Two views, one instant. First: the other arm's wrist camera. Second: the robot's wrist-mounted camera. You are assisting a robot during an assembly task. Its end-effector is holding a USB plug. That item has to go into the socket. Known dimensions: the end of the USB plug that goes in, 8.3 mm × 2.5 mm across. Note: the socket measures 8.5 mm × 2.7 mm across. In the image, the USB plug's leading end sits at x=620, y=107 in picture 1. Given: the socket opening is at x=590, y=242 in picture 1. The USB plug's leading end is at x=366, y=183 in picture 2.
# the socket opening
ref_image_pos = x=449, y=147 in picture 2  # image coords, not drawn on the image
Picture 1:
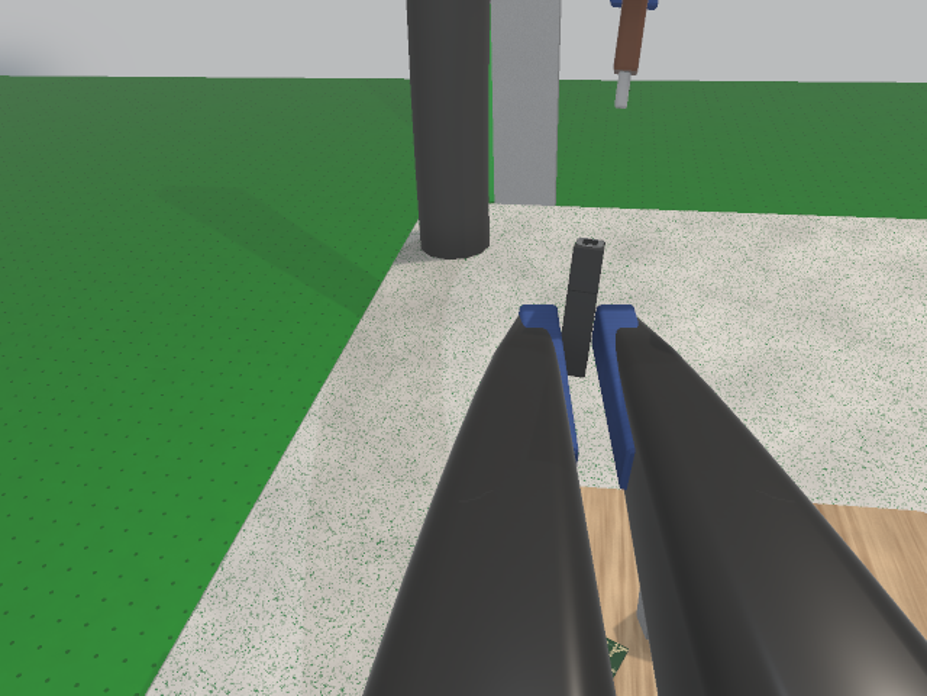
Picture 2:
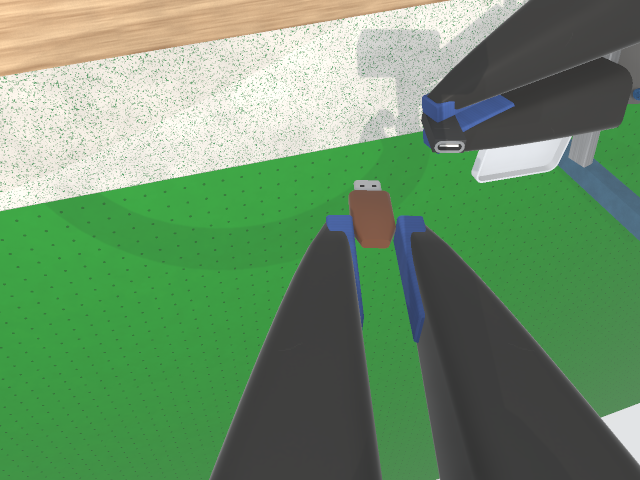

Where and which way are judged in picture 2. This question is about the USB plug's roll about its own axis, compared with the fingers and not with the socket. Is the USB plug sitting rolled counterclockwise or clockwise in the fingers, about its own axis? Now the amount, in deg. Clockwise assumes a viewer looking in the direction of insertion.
0 deg
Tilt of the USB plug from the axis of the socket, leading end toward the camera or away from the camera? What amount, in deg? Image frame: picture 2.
0 deg
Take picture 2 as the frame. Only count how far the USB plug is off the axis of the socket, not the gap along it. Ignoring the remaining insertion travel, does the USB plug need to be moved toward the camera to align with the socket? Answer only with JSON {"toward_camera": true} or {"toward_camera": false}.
{"toward_camera": false}
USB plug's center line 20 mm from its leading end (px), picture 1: x=634, y=5
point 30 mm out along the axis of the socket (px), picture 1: x=615, y=68
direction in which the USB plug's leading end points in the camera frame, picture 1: [-0.09, 0.96, 0.26]
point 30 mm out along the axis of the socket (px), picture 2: x=470, y=198
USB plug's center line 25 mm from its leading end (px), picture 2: x=374, y=235
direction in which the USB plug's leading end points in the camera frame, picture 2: [-0.02, -0.65, 0.76]
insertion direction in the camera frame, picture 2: [-0.03, -0.65, 0.76]
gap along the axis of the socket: 24.8 mm
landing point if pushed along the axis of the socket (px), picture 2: x=360, y=142
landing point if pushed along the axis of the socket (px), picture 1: x=603, y=224
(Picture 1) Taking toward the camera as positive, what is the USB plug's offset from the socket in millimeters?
-31.6 mm
